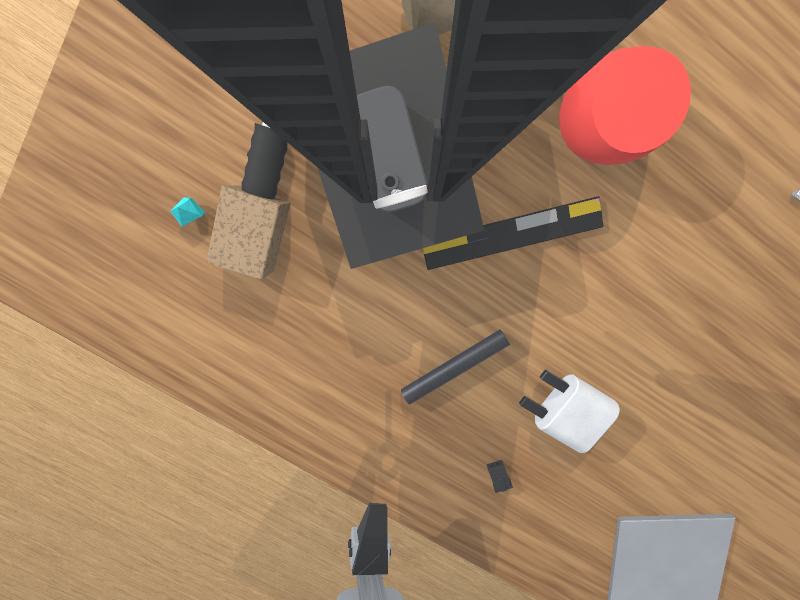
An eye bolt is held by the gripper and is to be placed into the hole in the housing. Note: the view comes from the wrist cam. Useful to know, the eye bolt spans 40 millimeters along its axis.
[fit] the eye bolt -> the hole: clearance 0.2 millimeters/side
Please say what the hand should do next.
Swing the eye bolt's back end 3.6 deg to the left, pivoting on its tip. Shift the eye bolt 2.6 mm to the left and 4.8 mm toward the top of the picture. Then guide it straight in.
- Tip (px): (395, 194)
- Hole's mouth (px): (390, 181)
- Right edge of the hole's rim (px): (395, 181)
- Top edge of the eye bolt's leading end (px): (395, 189)
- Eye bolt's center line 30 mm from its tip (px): (400, 196)
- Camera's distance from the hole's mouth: 18.3 cm
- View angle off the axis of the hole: 1.6 deg
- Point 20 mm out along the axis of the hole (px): (388, 181)

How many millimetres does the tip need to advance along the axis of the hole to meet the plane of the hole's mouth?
Can't tell exactly when looking along the axis: about 8 to 27 mm. A side view would help.
